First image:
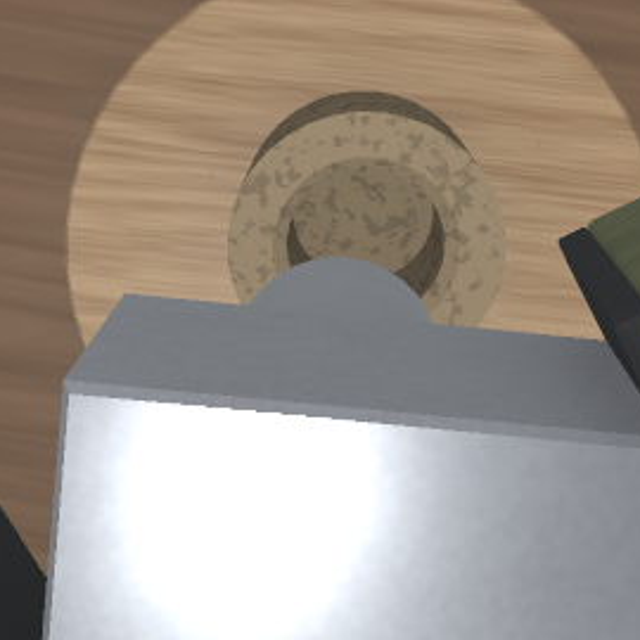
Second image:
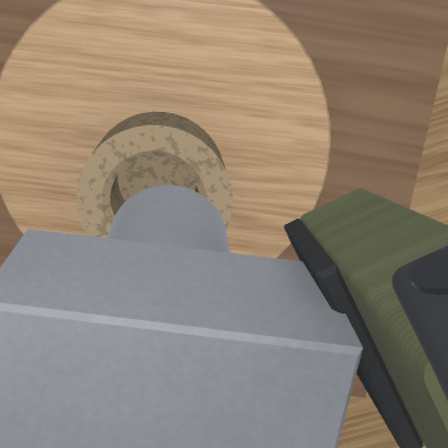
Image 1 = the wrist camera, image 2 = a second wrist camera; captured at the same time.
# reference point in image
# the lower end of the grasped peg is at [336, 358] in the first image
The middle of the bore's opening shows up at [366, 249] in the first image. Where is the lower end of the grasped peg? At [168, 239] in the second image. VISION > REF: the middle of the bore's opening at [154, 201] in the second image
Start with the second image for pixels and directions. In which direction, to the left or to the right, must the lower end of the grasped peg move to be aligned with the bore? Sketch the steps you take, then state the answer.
Tip at [168, 239], bore at [154, 201]
Gap along the axis ≈ 29.7 mm
Pushed straight in, it lands at [170, 191]
Its miss has a component of 15.5 px to the right
Scale that way ≈ 3.83 px/mm
Offset = 15.5 / 3.83 = 4.0 mm
So: left

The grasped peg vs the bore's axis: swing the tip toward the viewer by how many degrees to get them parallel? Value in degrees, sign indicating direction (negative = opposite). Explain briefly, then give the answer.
If it were straight, the grasped peg would be seen about 25° from end-on
It's seen about 28° from end-on
Its tail end leans 28 - 25 = 3° away from the viewer, so its tip points toward the viewer
So: -3

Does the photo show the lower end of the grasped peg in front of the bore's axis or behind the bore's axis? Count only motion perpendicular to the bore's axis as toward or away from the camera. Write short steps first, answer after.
The second image: tip at [168, 239], bore at [154, 201]
The first image: tip at [336, 358], bore at [366, 249]
Let g be the gap along the axis, d the offset away from the second image's camera, and s the offset to the right in the second image
s ≈ 4.0 mm
In the second image it looks 7.1 mm out along the axis: 0.35 g + 0.94 d - 0.04 s = 7.1
In the first image it looks 11.8 mm out along the axis: 0.32 g - 0.93 d - 0.18 s = 11.8
Solving: g = 29.6 mm, d = -3.3 mm
So: in front

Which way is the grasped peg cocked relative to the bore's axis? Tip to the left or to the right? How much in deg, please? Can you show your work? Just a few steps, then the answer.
Tip at [168, 239]
30 mm back along its center line: [160, 341]
If it were straight, that would be at [164, 331]
The difference has a component of 3.2 px to the left
At about 7.2 px/mm, that's 3.2 / 7.2 = 0.4 mm
Its tail end leans asin(0.4 / 30) = 1° that way, so its tip points to the right
So: right, 1°
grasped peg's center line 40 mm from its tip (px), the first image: [346, 597]
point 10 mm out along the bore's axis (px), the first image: [368, 272]
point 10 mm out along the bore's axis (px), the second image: [152, 216]
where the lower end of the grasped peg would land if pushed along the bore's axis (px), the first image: [337, 267]
